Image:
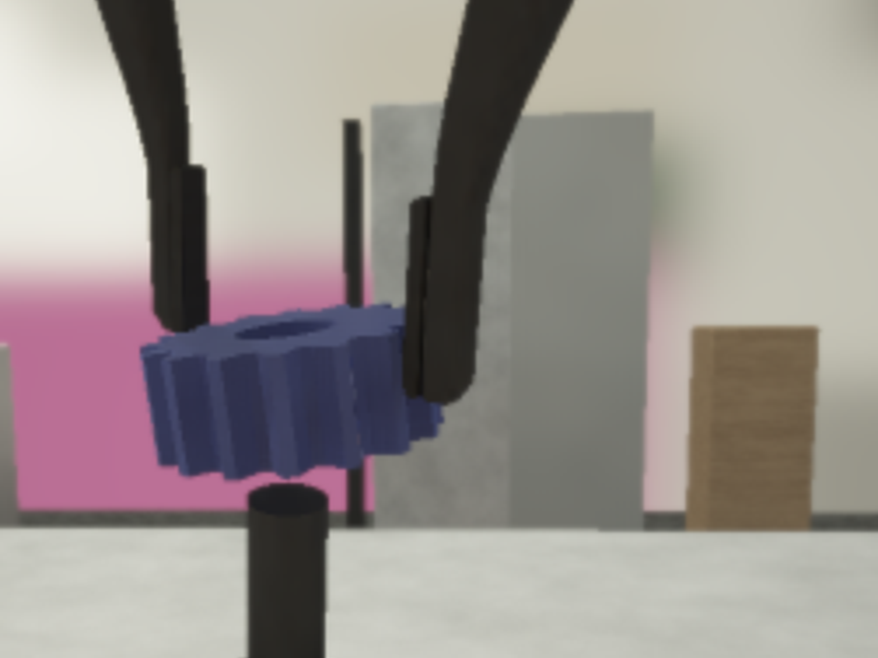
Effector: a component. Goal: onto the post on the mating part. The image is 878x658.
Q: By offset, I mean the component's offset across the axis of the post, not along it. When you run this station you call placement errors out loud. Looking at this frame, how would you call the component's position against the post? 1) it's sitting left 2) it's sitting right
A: 2
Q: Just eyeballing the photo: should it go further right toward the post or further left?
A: It should go further left.
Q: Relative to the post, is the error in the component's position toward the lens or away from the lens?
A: Toward the lens
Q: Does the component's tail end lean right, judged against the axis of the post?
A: No
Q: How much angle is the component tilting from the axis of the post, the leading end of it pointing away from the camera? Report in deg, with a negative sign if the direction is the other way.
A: -7
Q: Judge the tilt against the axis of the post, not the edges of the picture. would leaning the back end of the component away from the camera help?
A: no
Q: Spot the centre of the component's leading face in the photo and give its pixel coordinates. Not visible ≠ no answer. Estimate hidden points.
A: (299, 437)
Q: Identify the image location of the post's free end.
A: (287, 498)
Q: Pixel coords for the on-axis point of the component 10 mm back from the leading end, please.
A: (287, 343)
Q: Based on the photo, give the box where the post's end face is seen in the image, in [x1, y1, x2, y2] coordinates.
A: [246, 482, 328, 516]
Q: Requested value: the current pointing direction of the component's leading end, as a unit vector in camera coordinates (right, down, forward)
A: [0.12, 0.96, 0.26]
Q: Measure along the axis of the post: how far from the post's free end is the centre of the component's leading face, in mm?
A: 8.6 mm
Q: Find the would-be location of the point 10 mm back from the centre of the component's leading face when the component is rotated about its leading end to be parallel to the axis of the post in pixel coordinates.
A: (300, 345)
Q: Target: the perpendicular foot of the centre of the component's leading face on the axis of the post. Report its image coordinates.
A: (287, 426)
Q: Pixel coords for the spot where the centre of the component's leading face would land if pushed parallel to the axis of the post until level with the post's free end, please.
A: (298, 510)
